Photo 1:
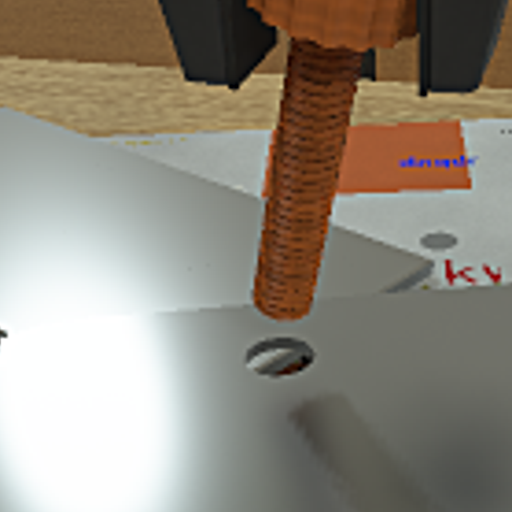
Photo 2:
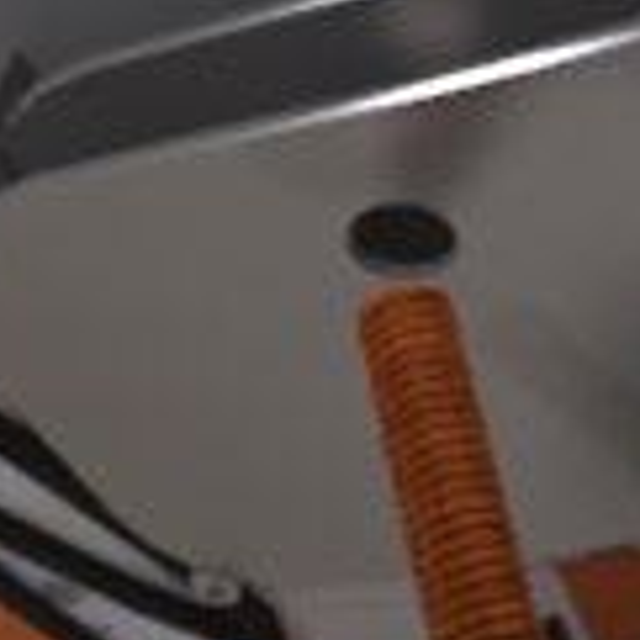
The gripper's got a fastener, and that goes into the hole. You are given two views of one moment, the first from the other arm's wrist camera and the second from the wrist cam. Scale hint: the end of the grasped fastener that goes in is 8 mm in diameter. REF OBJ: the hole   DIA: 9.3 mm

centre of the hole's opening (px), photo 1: [279, 356]
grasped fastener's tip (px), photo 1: [282, 301]
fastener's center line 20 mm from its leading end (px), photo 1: [304, 173]
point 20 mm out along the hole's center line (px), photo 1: [266, 216]
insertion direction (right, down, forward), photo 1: [0.06, 0.78, 0.63]
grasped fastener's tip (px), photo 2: [404, 310]
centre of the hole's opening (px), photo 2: [402, 243]
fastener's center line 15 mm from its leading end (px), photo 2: [445, 479]
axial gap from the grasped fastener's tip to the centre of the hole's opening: 8 mm
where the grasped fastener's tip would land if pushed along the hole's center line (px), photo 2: [412, 238]
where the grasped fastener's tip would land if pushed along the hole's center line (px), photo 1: [286, 354]

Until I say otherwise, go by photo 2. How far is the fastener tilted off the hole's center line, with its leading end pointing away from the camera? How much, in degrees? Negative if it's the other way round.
-7

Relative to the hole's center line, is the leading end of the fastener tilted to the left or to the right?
left

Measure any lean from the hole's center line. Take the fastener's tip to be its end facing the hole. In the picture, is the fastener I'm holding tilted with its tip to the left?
Yes

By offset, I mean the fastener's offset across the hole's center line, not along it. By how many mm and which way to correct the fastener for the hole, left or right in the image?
1 mm left

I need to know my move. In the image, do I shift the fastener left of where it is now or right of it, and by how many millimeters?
Left of it, 1 mm
